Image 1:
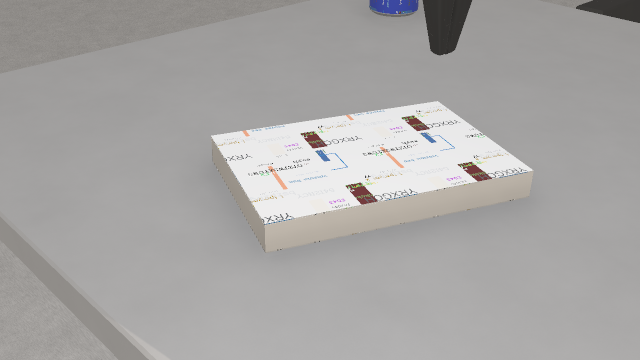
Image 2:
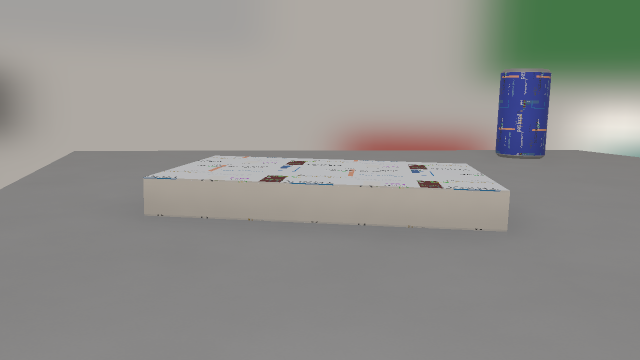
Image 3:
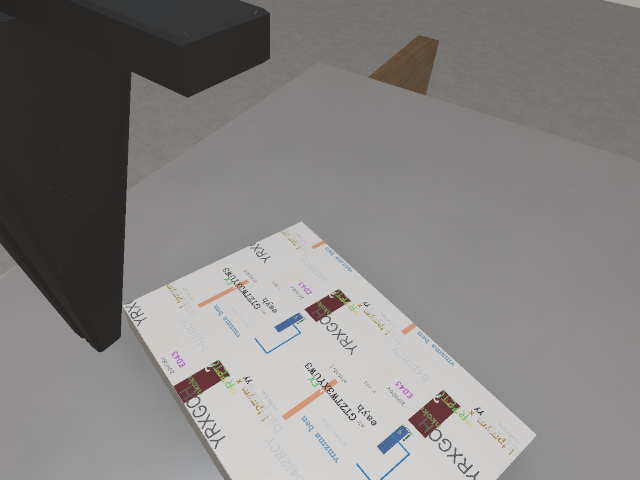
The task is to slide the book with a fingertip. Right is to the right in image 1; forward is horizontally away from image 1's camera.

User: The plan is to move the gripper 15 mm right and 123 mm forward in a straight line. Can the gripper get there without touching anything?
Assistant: Yes
